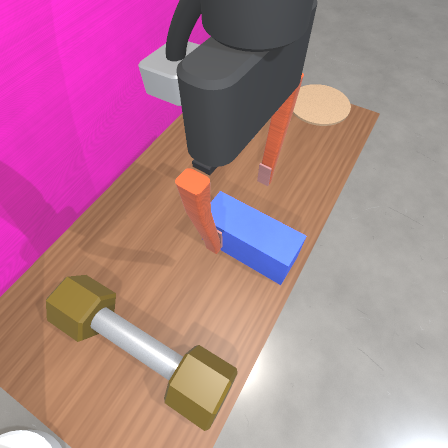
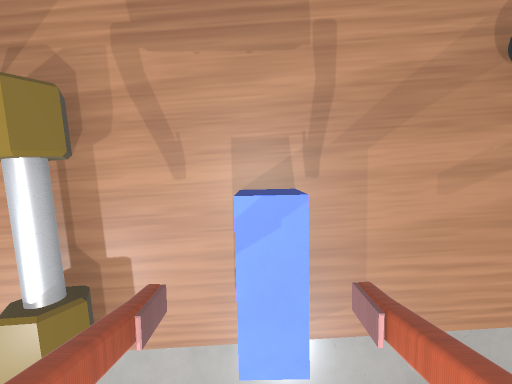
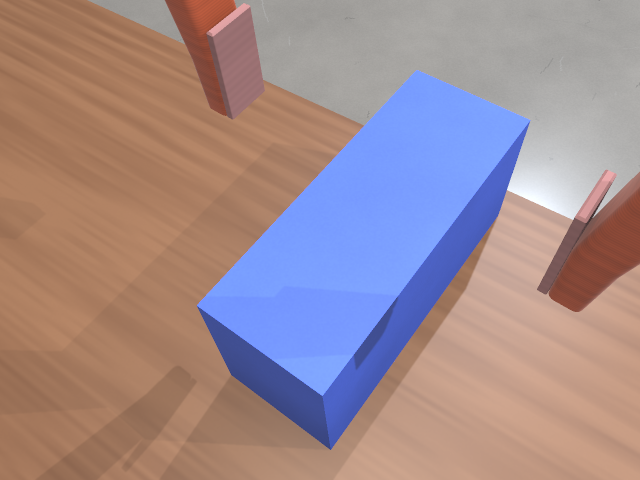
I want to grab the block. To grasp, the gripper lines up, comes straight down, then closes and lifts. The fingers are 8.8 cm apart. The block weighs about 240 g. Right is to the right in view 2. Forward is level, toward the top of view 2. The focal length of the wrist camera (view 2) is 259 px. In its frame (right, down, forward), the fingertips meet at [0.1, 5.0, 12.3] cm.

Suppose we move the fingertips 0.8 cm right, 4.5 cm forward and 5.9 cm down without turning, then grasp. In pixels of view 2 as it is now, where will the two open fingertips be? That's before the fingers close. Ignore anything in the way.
[206, 193] and [333, 192]

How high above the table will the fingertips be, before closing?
2.4 cm

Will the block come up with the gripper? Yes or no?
Yes

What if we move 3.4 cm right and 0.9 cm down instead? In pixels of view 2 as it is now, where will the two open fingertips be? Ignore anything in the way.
[239, 289] and [412, 287]

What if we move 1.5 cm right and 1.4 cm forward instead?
[198, 269] and [384, 267]

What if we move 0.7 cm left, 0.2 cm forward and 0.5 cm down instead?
[156, 288] and [335, 286]

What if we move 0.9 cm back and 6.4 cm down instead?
[197, 266] and [319, 265]
